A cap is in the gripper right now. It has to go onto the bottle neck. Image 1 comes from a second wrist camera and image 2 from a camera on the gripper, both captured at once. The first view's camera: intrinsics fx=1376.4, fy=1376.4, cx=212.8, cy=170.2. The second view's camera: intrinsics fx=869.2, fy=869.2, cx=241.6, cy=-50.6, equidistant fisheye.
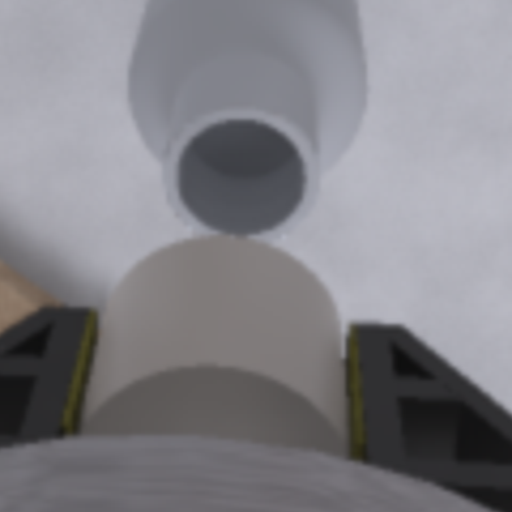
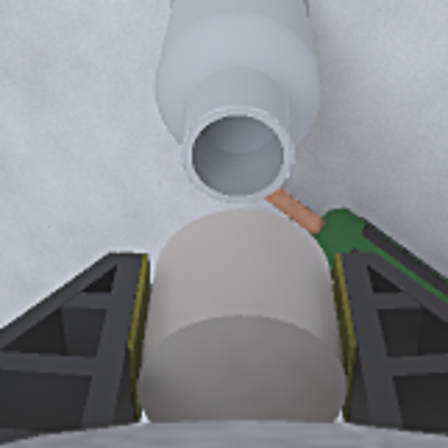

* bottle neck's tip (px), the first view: (241, 178)
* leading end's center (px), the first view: (222, 339)
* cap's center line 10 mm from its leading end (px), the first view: (217, 392)
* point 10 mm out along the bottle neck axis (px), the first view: (238, 212)
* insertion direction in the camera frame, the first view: [0.05, -0.43, 0.90]
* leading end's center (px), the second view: (242, 281)
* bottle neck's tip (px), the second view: (237, 156)
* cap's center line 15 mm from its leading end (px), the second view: (242, 345)
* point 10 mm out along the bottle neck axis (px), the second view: (237, 182)
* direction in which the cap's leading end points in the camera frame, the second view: [0.00, -0.25, 0.97]
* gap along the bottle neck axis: 40.6 mm
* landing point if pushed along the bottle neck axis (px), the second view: (242, 156)
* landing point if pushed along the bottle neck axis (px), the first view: (234, 178)
